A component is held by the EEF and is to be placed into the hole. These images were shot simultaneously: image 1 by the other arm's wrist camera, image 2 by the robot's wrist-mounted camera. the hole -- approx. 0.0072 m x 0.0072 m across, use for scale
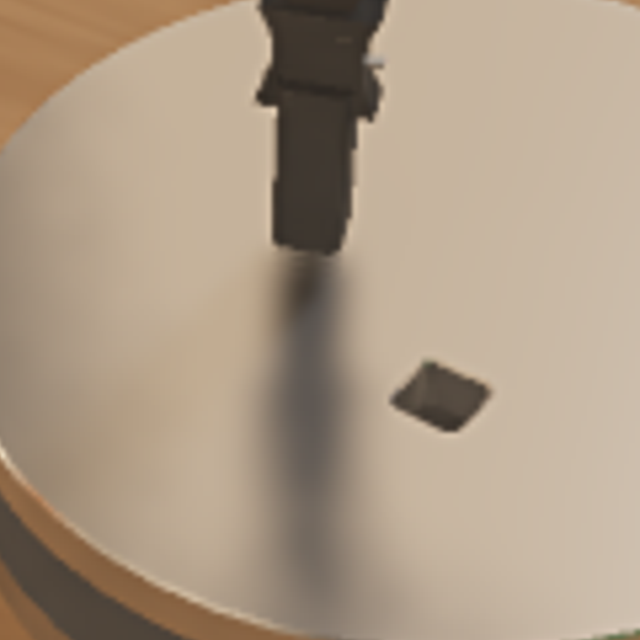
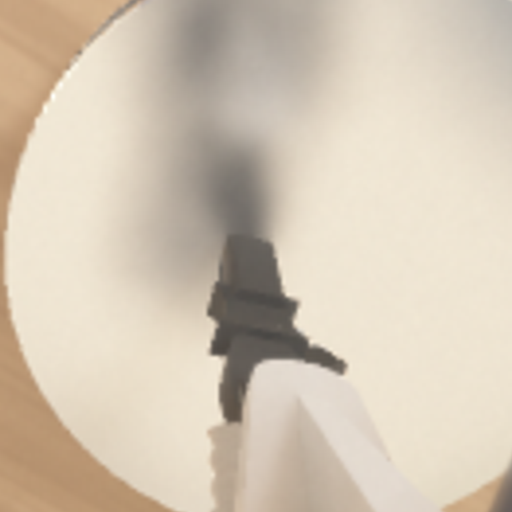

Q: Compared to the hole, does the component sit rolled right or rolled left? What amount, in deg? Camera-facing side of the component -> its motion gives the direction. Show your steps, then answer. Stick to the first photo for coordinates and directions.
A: Across its leading end, its midline runs from [275, 223] to [346, 234]
Matched to the hole, that would run from [280, 214] to [341, 242]
So it's rolled about 22° right
Answer: 22° right
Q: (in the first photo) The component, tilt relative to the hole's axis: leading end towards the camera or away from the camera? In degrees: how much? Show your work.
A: Leading end at [311, 228]
20 mm back along its center line: [320, 62]
If it were straight, that would be at [316, 59]
The difference has a component of 2.5 px towards the camera
At about 7.06 px/mm, that's 2.5 / 7.06 = 0.4 mm
Its rear end leans asin(0.4 / 20) = 1° that way, so its leading end points away from the camera
Answer: 1° away
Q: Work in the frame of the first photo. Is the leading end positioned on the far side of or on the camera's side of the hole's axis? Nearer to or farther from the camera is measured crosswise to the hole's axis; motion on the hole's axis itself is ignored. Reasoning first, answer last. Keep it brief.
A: The first photo: leading end at [311, 228], hole at [441, 395]
The second photo: leading end at [246, 258], hole at [316, 372]
Let g be the gap along the axis, d the offset away from the first photo's camera, and s the offset to the right in the first photo
s ≈ -12.8 mm
In the first photo it looks 14.8 mm out along the axis: 0.71 g + 0.7 d + 0.02 s = 14.8
In the second photo it looks -17.6 mm out along the axis: 0.47 g - 0.83 d + 0.28 s = -17.6
Solving: g = 2.9 mm, d = 18.5 mm
Answer: Far side
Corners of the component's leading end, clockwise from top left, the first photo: [283, 199], [353, 210], [339, 258], [268, 247]
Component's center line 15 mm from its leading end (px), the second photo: [252, 303]
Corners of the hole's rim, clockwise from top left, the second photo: [312, 342], [350, 367], [320, 401], [283, 378]
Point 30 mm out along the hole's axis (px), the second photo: [339, 482]
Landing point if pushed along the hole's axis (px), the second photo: [245, 250]
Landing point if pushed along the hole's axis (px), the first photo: [310, 252]
